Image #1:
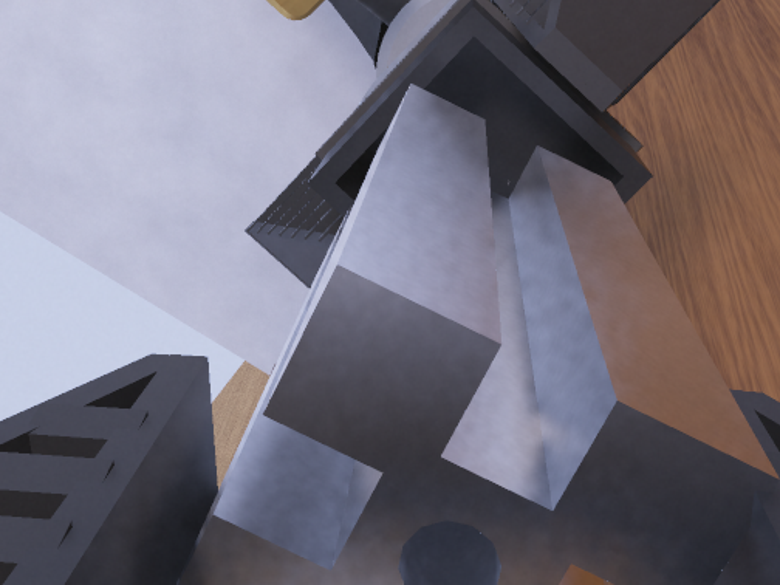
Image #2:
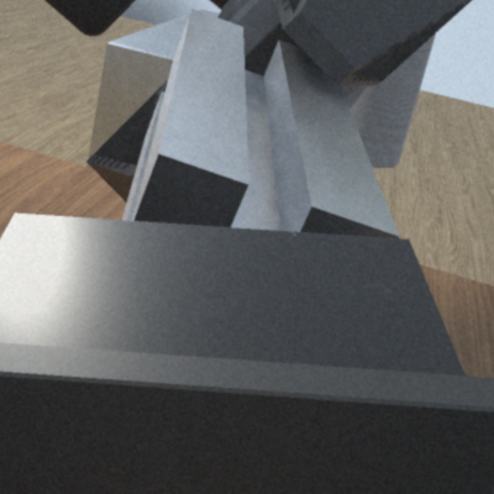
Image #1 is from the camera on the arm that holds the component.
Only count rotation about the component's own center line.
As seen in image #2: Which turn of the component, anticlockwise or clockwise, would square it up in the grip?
clockwise

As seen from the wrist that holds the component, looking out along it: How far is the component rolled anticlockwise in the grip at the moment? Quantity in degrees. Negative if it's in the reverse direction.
-23.9

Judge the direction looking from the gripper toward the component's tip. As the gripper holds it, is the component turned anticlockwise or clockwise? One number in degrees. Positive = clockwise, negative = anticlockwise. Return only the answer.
+23.9

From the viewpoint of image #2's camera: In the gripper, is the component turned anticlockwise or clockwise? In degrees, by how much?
anticlockwise, 23.9°

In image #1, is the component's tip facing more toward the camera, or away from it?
away
